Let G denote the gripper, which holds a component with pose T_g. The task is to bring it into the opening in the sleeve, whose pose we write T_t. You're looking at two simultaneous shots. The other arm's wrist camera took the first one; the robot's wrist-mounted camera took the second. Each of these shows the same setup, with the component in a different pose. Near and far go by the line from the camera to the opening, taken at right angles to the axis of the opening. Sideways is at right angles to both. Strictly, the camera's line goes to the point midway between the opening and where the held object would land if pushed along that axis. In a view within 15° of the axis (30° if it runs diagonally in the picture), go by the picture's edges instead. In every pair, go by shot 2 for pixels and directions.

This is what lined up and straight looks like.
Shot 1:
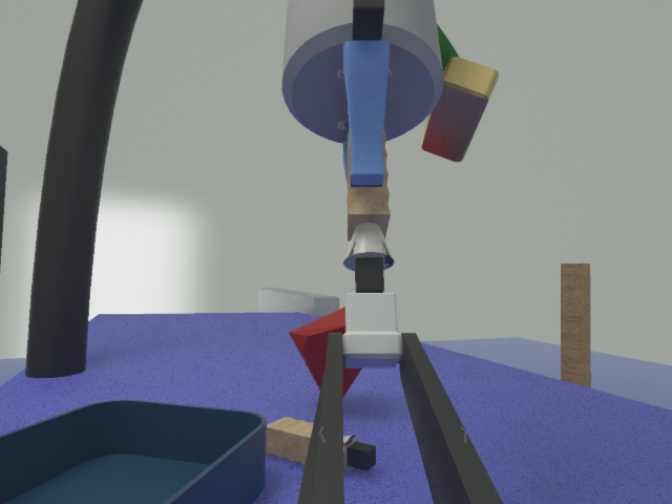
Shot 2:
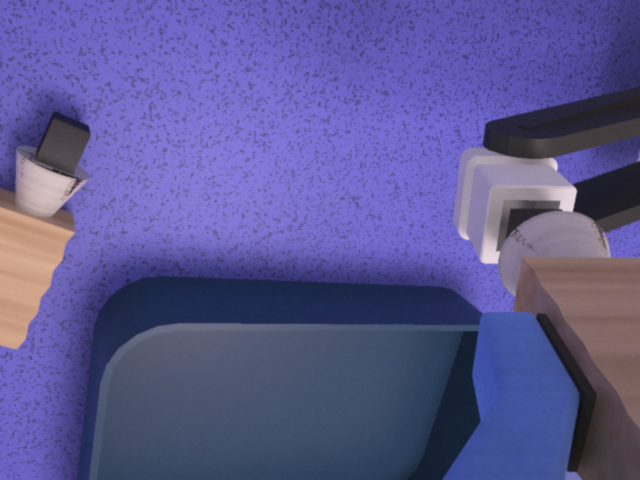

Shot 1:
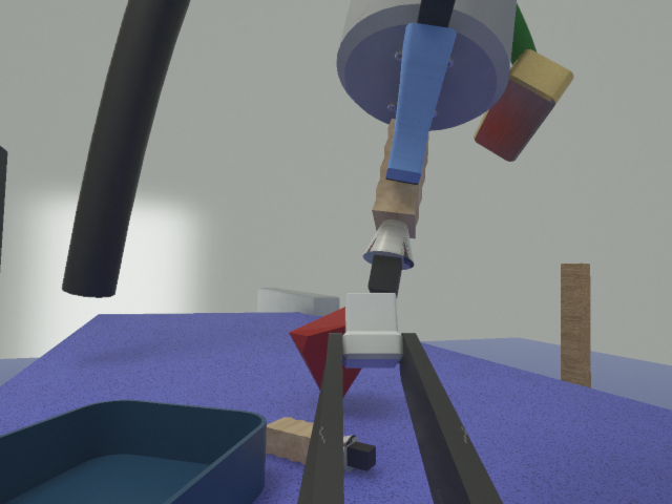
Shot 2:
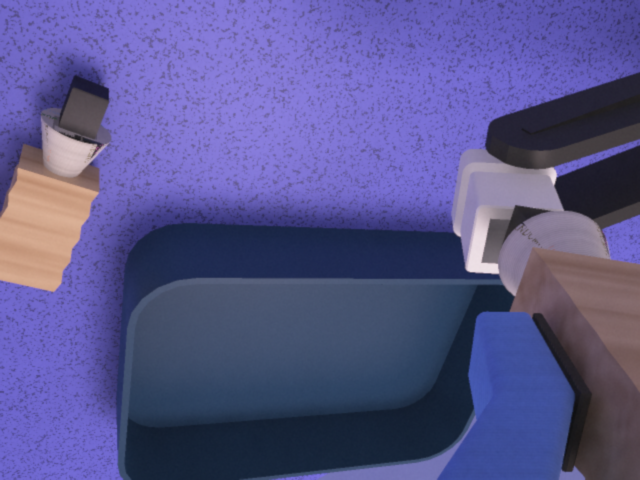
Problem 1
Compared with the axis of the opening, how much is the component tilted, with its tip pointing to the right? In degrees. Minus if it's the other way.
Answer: -10

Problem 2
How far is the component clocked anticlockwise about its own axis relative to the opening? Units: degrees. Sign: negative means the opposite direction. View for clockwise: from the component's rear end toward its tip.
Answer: -9

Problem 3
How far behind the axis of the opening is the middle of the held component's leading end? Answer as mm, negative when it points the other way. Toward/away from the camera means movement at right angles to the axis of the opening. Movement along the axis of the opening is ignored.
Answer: -3.4

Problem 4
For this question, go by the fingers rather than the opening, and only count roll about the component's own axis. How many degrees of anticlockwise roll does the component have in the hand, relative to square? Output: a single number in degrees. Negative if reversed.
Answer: -9

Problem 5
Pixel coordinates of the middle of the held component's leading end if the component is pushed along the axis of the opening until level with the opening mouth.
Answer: (529, 225)

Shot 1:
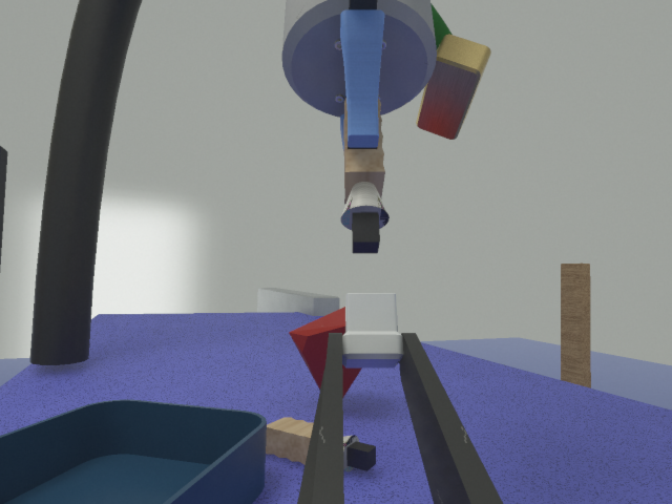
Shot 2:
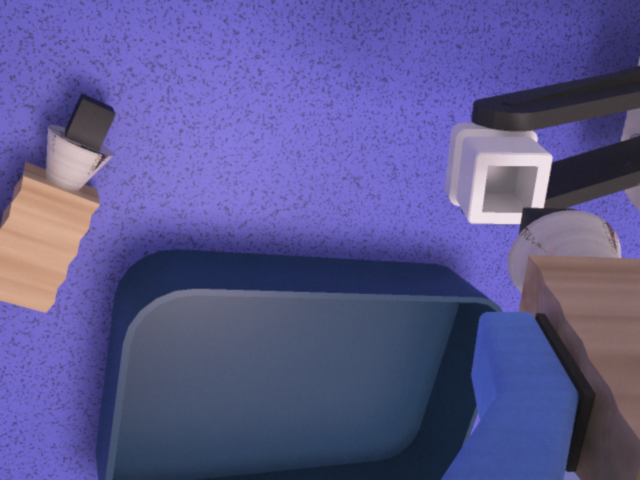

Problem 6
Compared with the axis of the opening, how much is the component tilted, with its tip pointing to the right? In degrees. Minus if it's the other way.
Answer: 3

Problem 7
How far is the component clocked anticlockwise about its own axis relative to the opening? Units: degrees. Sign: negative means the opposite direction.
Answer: 0

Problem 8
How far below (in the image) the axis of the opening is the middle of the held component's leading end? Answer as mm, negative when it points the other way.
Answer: 1.0

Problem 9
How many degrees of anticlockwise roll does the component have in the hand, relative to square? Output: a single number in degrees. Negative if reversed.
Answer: 0

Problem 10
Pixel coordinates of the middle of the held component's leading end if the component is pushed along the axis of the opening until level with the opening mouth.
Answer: (513, 193)
